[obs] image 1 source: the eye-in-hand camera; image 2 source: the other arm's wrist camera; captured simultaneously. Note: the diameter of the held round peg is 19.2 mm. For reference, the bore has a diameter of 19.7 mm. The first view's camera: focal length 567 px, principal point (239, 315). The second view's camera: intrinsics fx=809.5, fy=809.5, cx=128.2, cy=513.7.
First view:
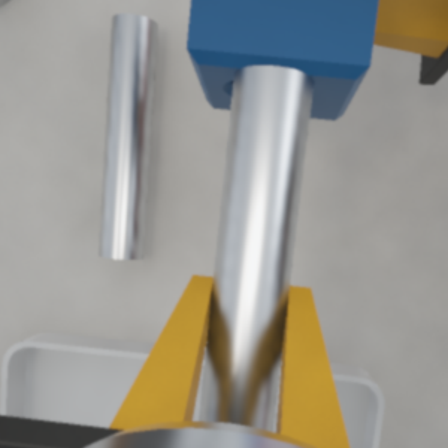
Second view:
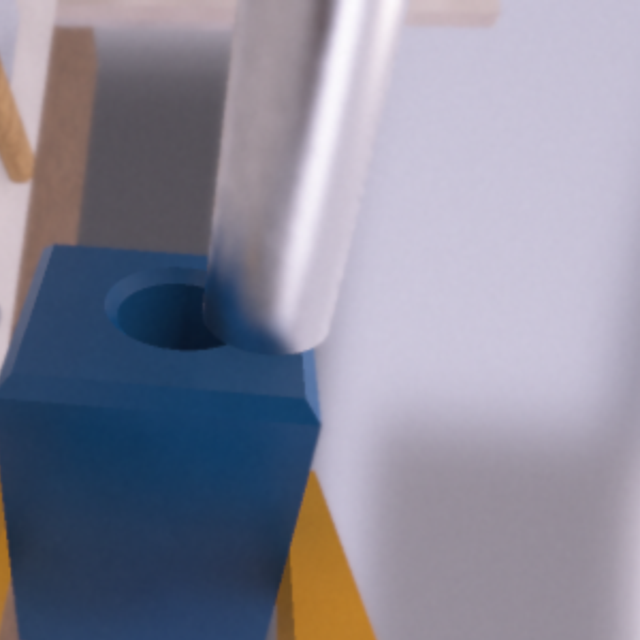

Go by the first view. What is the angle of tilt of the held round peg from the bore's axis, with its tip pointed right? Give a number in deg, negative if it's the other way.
0
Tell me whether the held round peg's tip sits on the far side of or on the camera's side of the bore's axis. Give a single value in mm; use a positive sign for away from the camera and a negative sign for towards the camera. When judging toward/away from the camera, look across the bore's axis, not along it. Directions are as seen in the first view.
-12.8
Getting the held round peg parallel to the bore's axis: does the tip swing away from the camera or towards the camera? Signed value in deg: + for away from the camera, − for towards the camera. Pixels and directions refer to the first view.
0
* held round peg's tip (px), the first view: (274, 79)
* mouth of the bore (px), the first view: (267, 93)
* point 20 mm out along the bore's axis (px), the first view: (258, 171)
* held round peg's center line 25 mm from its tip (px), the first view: (262, 185)
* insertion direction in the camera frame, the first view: [0.11, -0.99, -0.11]
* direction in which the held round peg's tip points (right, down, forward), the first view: [0.11, -0.99, -0.11]
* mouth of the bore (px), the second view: (181, 306)
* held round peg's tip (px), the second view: (265, 317)
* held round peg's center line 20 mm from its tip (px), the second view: (288, 187)
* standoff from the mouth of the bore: 0.2 mm
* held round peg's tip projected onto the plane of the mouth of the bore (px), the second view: (265, 318)
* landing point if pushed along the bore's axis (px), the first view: (274, 78)
